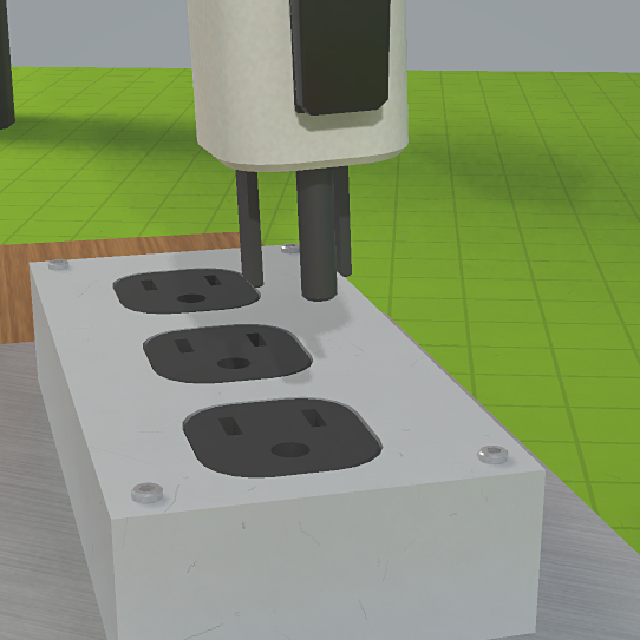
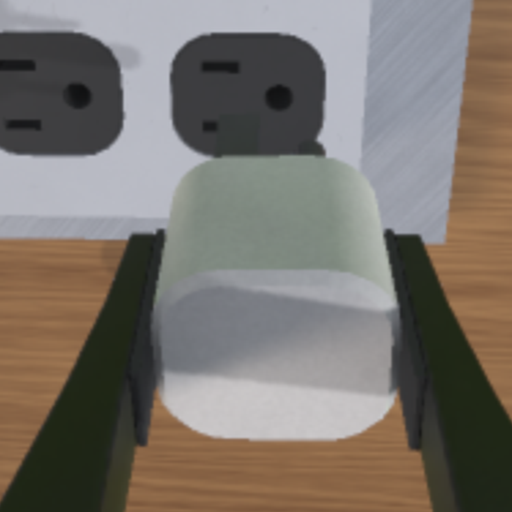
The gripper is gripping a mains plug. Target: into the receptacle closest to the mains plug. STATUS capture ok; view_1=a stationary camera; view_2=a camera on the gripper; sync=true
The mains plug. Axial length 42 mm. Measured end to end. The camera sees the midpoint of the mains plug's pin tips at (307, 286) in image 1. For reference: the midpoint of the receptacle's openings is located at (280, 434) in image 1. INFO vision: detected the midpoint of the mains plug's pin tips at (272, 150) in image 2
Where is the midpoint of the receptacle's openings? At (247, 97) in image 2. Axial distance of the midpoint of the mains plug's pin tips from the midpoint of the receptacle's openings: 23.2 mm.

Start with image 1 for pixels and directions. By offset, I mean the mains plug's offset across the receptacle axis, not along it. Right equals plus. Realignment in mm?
-4 mm
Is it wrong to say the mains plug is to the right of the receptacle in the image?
No
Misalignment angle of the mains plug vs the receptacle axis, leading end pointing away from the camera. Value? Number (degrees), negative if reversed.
-0.4
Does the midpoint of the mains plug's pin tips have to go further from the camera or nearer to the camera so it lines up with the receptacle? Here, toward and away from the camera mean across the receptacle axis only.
further
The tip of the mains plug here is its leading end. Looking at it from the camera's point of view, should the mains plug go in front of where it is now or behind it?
behind
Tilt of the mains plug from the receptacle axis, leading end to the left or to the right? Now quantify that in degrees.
right, 2.3°
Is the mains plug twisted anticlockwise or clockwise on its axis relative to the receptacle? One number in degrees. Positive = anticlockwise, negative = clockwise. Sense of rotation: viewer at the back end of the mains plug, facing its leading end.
1.6
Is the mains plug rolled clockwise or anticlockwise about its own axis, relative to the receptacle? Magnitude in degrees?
anticlockwise, 1.6°
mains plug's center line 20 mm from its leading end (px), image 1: (300, 140)
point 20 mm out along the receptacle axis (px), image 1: (279, 302)
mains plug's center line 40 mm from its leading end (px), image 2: (275, 355)
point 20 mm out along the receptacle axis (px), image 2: (247, 155)
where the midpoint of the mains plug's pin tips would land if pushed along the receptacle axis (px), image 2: (269, 83)
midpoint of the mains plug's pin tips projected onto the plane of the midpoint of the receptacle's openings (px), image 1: (307, 443)
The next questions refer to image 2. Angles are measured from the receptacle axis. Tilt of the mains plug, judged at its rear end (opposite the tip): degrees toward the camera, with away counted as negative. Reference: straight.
-2.1°
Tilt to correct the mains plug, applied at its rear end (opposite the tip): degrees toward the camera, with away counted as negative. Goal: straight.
2.1°
